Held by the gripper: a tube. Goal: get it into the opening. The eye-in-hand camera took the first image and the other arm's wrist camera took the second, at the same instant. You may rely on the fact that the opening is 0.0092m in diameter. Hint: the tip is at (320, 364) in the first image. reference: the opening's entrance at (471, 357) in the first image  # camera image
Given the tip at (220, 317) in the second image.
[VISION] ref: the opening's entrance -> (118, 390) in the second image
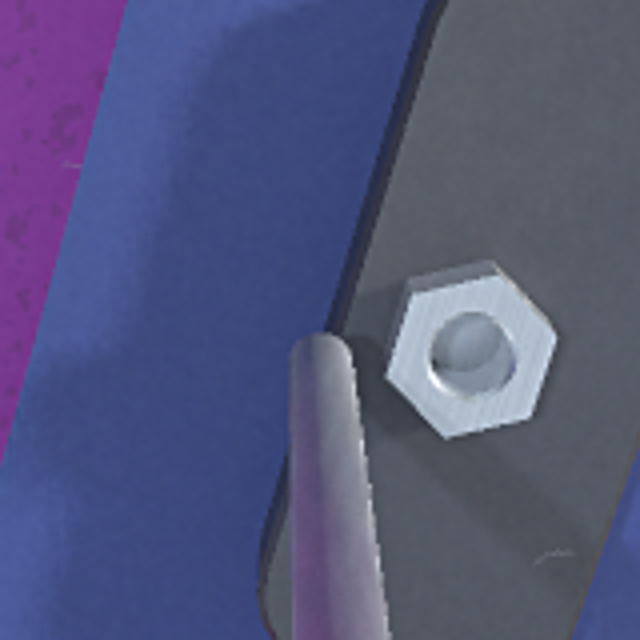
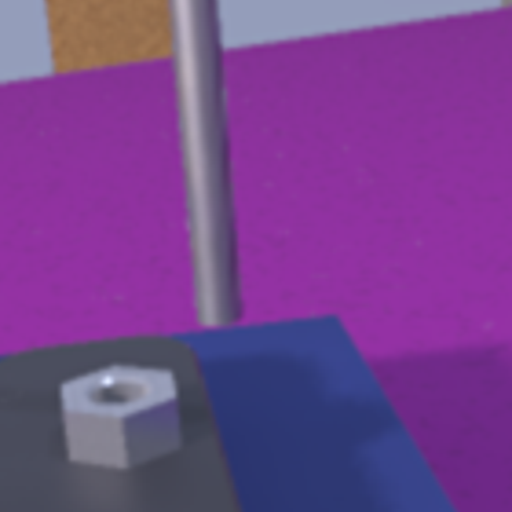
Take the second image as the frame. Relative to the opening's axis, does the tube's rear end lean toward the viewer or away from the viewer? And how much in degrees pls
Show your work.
If it were straight, the tube would be seen about 69° from end-on
It's seen about 69° from end-on
Its rear end leans 69 - 69 = 0°
Answer: 0 degrees
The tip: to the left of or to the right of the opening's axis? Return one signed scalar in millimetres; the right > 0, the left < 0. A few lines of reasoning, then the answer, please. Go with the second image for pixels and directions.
Tip at (220, 317), opening at (118, 390)
Gap along the axis ≈ 8.4 mm
Pushed straight in, it lands at (224, 368)
Its miss has a component of 108.5 px to the right
Scale that way ≈ 6.57 px/mm
Offset = 108.5 / 6.57 = 16.5 mm
Answer: +16.5
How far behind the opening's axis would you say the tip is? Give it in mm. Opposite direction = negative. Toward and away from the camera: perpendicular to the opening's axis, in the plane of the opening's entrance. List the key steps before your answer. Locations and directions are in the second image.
The second image: tip at (220, 317), opening at (118, 390)
The first image: tip at (320, 364), opening at (471, 357)
Let g be the gap along the axis, d the offset away from the second image's camera, and s the offset to the right in the second image
s ≈ 16.5 mm
In the second image it looks 9.1 mm out along the axis: 0.92 g + 0.4 d - 0.02 s = 9.1
In the first image it looks -4.7 mm out along the axis: 0.26 g + 0.75 d - 0.61 s = -4.7
Solving: g = 8.4 mm, d = 4.2 mm
Answer: +4.2
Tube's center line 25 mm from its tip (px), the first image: (324, 428)
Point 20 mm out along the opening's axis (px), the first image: (488, 405)
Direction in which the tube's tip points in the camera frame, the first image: [-0.03, -0.25, 0.97]
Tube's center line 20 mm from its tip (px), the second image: (209, 190)
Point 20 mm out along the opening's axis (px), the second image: (103, 266)
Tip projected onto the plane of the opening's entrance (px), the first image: (318, 345)
